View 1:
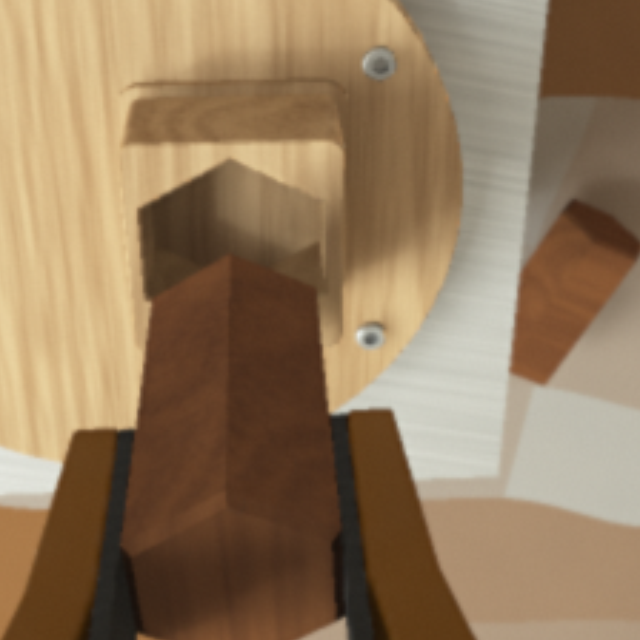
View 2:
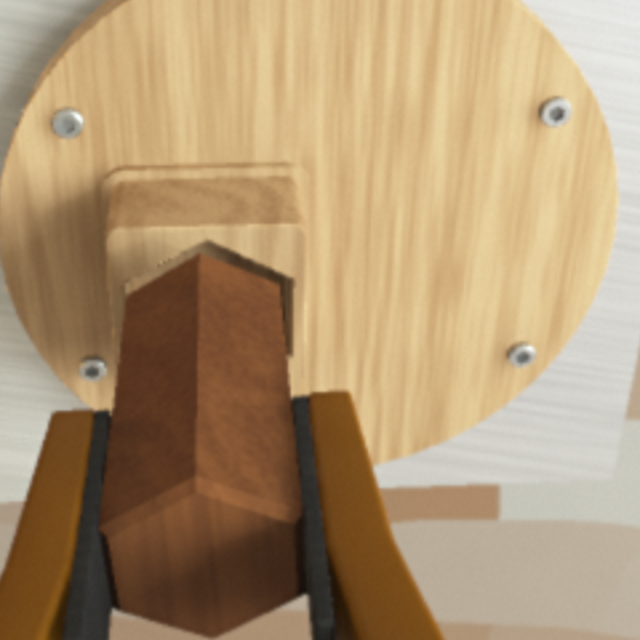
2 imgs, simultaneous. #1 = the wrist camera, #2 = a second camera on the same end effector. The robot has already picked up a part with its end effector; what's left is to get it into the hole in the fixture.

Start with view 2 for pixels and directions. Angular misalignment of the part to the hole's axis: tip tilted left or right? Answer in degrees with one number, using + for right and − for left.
0
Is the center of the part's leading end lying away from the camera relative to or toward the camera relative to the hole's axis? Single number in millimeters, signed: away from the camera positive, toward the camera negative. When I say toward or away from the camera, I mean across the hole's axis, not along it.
-7
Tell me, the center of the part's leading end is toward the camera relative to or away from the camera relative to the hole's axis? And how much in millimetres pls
toward, 7 mm
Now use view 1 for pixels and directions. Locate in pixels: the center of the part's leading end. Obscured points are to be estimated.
(237, 327)
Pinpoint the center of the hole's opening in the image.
(235, 252)
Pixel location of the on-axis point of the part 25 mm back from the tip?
(237, 438)
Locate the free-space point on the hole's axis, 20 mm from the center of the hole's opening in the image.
(234, 327)
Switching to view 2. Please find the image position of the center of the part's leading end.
(206, 321)
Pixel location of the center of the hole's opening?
(209, 321)
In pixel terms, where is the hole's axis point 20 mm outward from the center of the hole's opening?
(209, 397)
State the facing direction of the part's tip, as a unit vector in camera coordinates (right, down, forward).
[-0.05, -0.46, 0.88]
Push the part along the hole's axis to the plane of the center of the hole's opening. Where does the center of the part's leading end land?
(206, 287)
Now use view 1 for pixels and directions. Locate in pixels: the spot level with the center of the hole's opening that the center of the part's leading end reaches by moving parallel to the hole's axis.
(238, 290)
